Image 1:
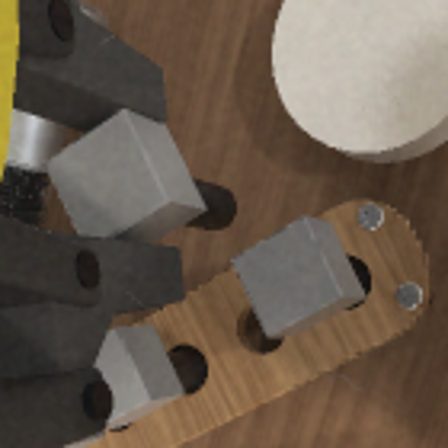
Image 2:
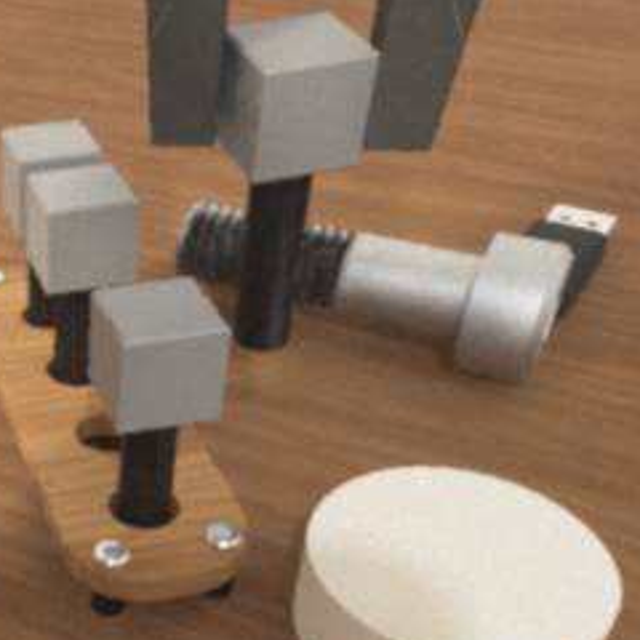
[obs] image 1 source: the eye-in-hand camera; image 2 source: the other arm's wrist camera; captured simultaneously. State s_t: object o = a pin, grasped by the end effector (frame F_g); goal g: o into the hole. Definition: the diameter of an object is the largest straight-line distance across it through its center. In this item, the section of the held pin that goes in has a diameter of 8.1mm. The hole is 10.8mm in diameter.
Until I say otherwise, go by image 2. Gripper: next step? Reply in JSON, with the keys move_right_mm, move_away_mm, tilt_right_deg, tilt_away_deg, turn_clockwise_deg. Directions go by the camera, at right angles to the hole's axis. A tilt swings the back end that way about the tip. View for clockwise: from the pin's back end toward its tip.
{"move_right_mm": -21.9, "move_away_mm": 1.1, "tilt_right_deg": 1, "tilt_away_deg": 3, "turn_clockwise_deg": 0}
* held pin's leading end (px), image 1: (215, 208)
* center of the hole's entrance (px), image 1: (261, 328)
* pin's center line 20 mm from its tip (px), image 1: (172, 197)
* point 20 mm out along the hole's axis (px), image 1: (222, 330)
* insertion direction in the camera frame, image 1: [0.43, -0.11, 0.90]
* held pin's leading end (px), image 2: (261, 336)
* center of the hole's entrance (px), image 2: (107, 432)
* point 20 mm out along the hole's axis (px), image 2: (112, 327)
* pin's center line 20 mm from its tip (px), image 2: (276, 214)
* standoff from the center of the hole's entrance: 20.7 mm
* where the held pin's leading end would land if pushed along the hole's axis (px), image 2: (244, 447)
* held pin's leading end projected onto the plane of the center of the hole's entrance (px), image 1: (257, 218)
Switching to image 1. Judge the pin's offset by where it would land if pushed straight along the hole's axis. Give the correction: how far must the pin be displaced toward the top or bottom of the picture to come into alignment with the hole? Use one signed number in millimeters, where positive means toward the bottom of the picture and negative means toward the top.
+21.7 mm
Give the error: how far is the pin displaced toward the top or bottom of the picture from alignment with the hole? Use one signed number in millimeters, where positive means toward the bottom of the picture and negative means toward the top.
-21.7 mm
